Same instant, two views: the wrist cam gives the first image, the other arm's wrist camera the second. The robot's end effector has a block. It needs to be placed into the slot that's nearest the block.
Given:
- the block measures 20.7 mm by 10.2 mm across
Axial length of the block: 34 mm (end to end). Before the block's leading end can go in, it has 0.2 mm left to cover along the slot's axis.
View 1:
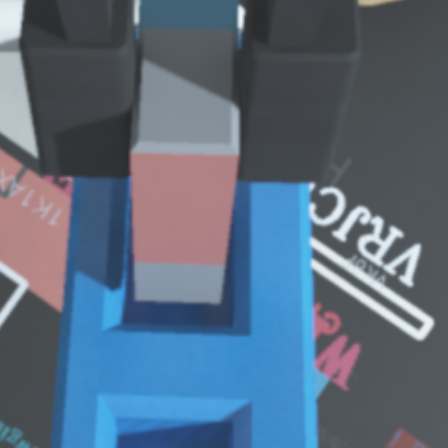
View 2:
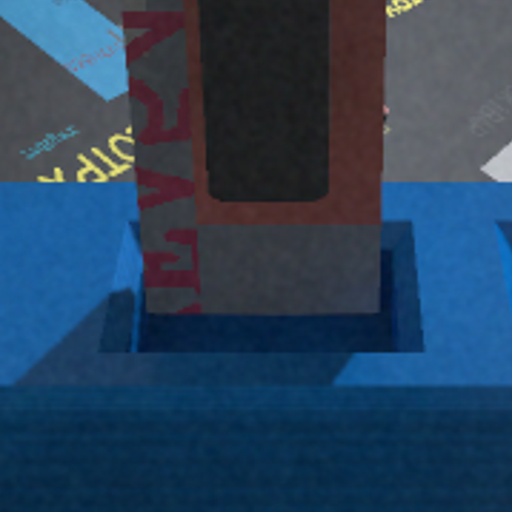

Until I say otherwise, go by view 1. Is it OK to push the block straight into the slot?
Yes. It's lined up and straight, so push it straight in.
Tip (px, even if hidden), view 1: (179, 230)
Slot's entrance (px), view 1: (179, 230)
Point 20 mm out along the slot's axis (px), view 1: (183, 142)
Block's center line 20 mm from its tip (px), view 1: (183, 141)
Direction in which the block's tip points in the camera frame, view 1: [0.03, 0.45, 0.89]
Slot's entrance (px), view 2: (265, 281)
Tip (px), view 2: (265, 280)
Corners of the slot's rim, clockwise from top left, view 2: (144, 233), (393, 233), (400, 335), (124, 335)
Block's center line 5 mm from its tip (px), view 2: (264, 238)
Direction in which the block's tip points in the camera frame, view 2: [0.00, 0.89, 0.45]
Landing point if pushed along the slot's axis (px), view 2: (265, 281)
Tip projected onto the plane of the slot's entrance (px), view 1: (179, 230)
